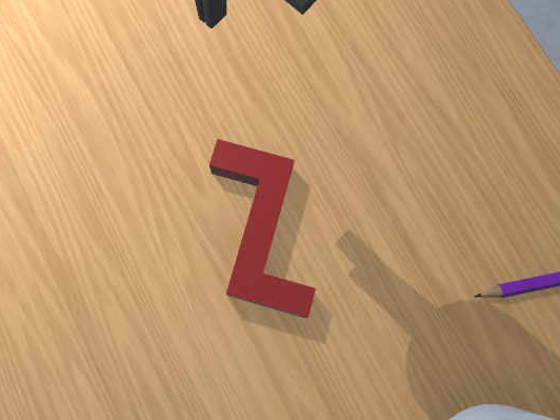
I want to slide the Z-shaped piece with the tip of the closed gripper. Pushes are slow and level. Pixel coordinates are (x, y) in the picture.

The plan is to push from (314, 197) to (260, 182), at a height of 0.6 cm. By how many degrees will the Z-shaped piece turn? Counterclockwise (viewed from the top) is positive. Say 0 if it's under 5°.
20
